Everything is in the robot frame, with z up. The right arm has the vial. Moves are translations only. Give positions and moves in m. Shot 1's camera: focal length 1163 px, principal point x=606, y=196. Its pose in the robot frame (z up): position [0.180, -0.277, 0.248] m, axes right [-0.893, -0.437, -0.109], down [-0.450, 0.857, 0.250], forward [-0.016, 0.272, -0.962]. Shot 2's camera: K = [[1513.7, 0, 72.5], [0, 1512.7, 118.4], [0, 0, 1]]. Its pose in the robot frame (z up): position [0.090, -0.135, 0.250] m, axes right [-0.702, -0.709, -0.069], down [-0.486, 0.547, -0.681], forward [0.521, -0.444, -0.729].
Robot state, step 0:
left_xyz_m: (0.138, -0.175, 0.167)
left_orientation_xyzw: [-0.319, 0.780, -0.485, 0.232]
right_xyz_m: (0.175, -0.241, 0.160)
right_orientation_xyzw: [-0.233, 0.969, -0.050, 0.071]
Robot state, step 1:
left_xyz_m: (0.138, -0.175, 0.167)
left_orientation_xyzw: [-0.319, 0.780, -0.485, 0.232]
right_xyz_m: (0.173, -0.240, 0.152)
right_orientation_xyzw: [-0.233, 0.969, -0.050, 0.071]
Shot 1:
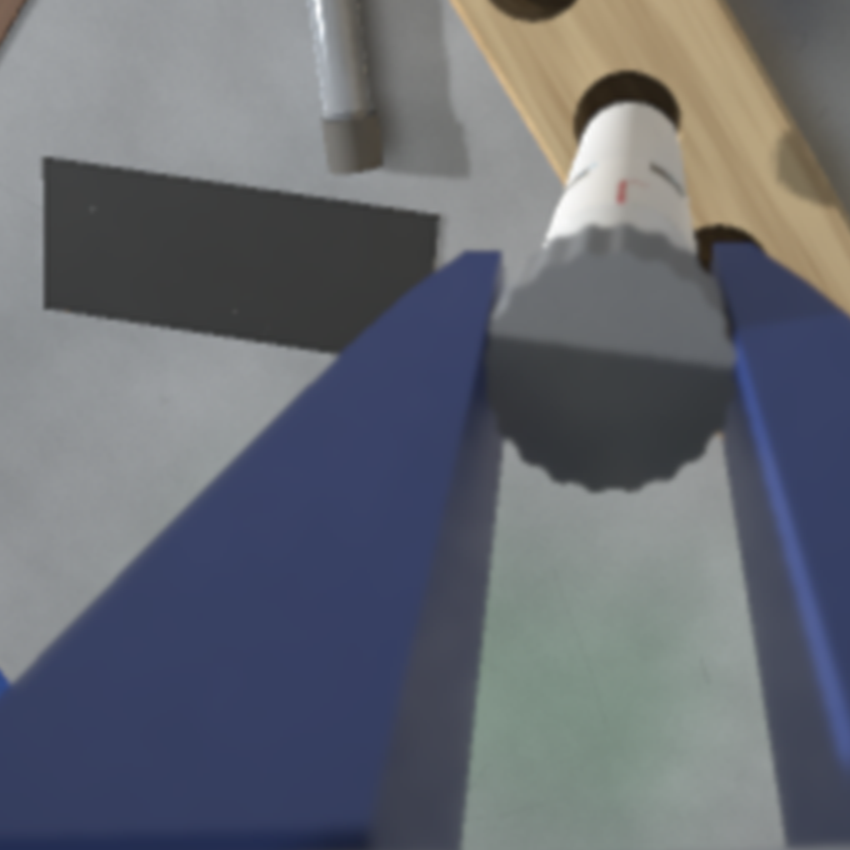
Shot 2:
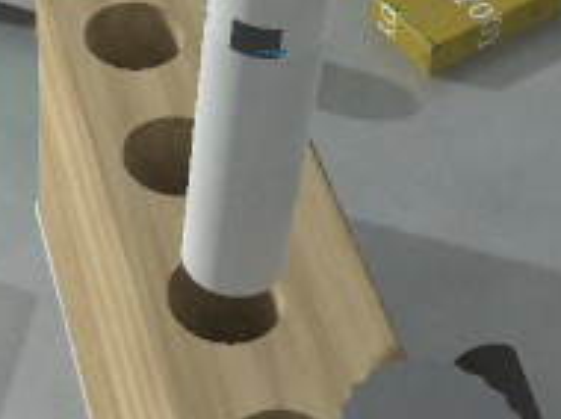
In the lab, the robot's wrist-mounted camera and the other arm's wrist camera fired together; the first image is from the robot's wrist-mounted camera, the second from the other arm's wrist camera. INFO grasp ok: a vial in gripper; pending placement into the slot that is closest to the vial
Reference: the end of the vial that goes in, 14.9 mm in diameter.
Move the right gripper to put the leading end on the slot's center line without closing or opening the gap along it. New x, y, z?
(0.175, -0.242, 0.152)

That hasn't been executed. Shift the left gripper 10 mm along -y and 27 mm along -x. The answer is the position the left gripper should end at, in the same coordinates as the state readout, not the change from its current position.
(0.111, -0.185, 0.167)
